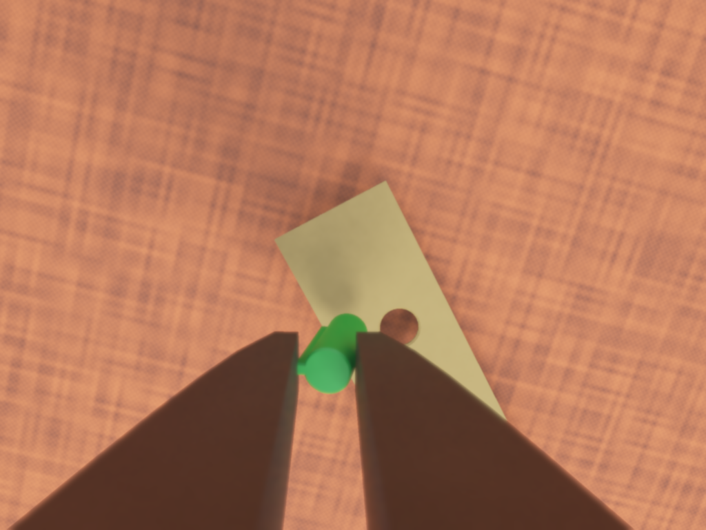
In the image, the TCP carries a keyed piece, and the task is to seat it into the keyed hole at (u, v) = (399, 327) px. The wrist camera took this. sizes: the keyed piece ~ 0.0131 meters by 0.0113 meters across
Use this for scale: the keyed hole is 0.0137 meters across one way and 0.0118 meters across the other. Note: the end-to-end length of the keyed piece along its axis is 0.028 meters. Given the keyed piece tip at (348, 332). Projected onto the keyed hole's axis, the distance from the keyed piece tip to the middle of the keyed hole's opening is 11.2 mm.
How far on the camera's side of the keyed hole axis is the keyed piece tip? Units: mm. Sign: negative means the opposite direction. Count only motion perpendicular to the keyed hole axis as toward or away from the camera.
5.4
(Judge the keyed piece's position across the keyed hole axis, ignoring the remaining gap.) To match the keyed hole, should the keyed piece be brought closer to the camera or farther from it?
Farther
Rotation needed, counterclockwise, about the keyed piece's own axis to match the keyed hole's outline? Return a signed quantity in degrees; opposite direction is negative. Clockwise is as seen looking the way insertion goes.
28
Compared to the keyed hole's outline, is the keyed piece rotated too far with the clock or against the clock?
with
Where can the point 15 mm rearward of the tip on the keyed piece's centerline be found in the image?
(337, 351)
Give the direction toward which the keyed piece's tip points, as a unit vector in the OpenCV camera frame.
[0.16, -0.21, 0.96]
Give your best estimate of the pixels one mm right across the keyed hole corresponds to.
3.3
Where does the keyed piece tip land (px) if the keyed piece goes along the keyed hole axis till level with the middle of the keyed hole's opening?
(347, 320)
